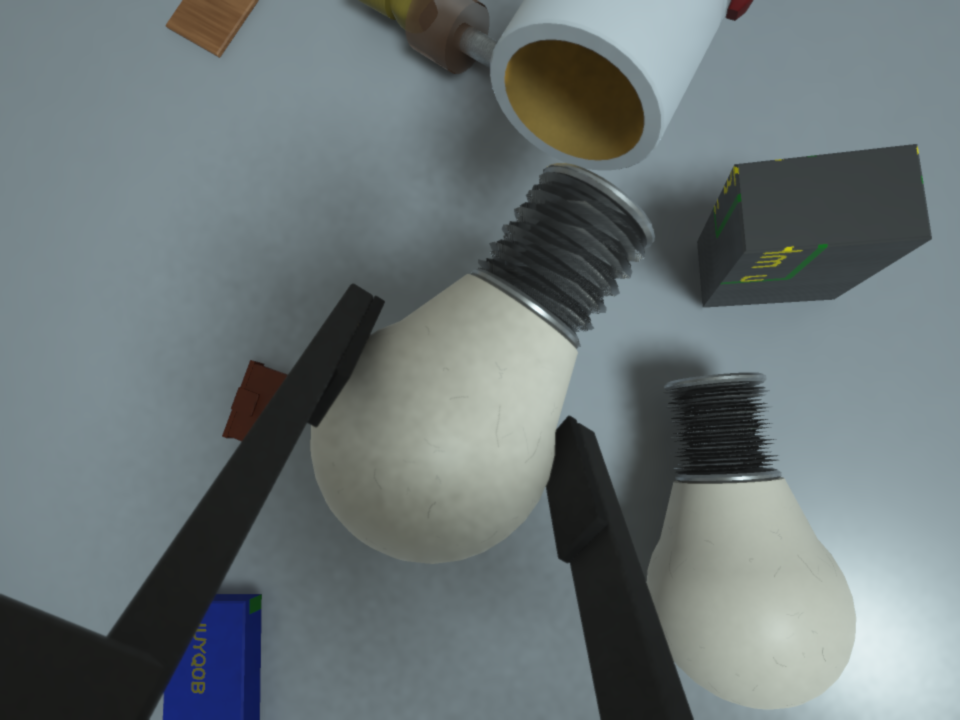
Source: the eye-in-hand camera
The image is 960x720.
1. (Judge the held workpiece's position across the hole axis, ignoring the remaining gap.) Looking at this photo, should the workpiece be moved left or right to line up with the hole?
It should be moved left.
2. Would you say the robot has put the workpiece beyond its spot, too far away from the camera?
Yes
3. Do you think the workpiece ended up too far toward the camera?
No
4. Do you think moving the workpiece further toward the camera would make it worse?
No
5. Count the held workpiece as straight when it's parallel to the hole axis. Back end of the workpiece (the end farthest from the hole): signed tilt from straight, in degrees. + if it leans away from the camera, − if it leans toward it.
13°
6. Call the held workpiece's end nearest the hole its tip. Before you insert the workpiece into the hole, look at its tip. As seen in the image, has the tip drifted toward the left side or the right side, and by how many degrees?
The right side, 7 degrees
